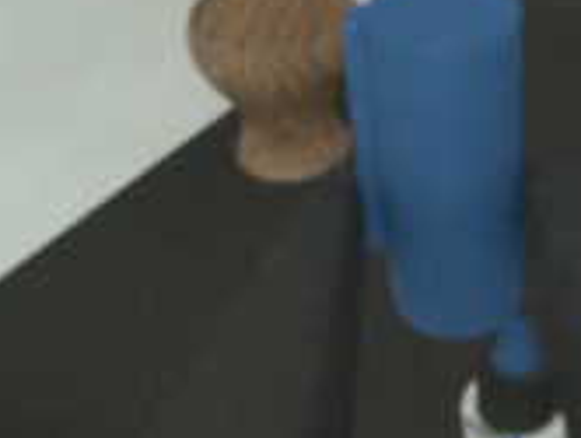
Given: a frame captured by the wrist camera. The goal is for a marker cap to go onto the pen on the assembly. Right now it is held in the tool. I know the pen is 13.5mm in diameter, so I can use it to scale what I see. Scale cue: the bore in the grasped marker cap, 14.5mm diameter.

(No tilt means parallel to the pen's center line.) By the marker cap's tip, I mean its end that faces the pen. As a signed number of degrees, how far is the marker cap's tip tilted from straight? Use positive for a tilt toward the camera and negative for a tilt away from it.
-2°
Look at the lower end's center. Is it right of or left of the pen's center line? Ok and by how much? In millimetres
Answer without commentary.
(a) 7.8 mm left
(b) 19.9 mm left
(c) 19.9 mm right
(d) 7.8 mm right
a
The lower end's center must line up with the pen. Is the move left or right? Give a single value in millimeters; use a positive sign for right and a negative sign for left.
+7.8
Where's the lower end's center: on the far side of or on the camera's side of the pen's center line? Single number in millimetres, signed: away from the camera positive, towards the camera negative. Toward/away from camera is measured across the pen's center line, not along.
+1.0
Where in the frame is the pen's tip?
(514, 327)
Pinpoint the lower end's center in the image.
(457, 291)
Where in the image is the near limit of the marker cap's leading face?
(459, 339)
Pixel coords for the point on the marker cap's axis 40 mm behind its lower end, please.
(444, 59)
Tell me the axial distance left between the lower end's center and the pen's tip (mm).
7.5 mm
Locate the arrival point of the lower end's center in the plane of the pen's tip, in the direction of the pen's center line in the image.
(460, 326)
